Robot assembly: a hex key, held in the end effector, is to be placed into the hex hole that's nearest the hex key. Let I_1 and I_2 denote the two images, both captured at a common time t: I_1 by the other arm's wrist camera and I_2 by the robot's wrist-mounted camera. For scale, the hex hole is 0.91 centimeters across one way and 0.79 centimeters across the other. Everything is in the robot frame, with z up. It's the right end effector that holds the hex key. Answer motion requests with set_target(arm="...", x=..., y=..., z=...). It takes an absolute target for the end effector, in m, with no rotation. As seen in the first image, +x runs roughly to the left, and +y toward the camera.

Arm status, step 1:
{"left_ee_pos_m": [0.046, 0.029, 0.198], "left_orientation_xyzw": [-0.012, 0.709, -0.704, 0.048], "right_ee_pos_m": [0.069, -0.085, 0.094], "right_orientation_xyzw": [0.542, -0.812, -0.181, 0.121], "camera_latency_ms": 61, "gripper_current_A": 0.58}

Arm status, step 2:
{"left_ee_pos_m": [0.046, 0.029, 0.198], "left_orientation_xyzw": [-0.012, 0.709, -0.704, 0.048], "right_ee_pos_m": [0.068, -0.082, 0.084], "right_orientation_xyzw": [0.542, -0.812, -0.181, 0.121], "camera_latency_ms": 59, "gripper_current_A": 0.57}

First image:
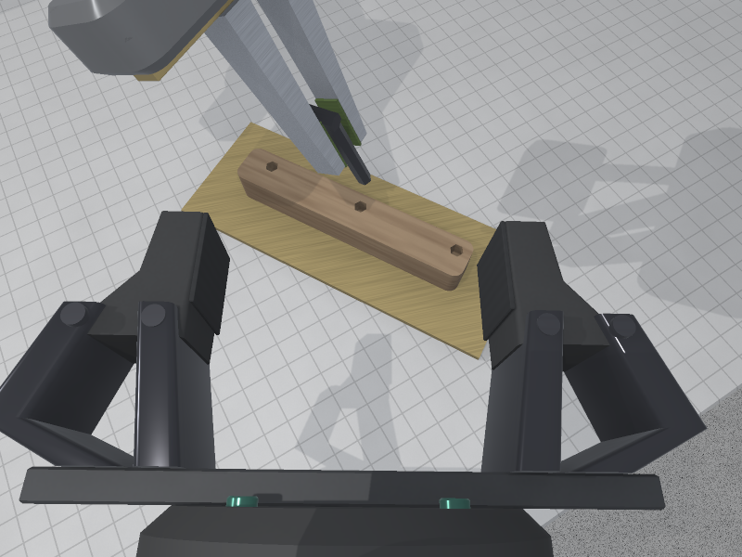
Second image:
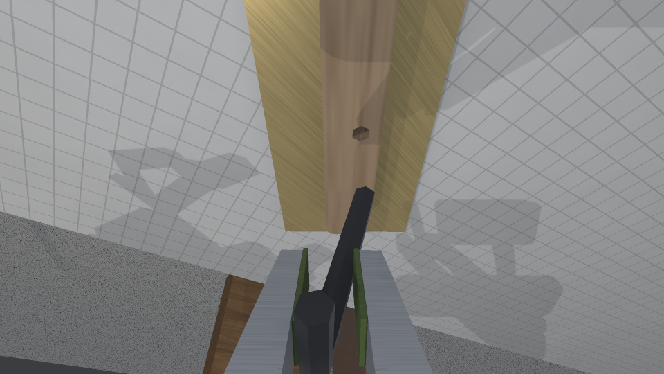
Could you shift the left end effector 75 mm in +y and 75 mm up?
set_target(arm="left", x=0.046, y=0.104, z=0.273)

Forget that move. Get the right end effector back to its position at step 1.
set_target(arm="right", x=0.069, y=-0.085, z=0.094)
